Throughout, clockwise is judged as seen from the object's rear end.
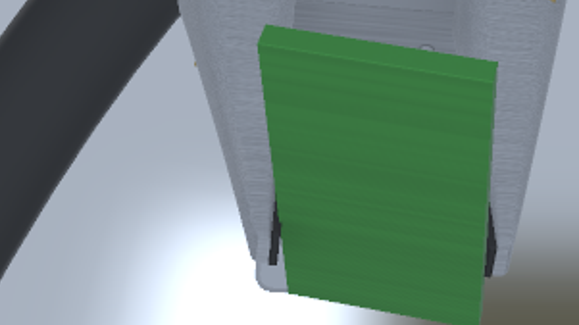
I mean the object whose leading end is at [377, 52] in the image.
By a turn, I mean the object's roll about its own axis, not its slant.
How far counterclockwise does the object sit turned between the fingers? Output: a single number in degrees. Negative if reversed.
13
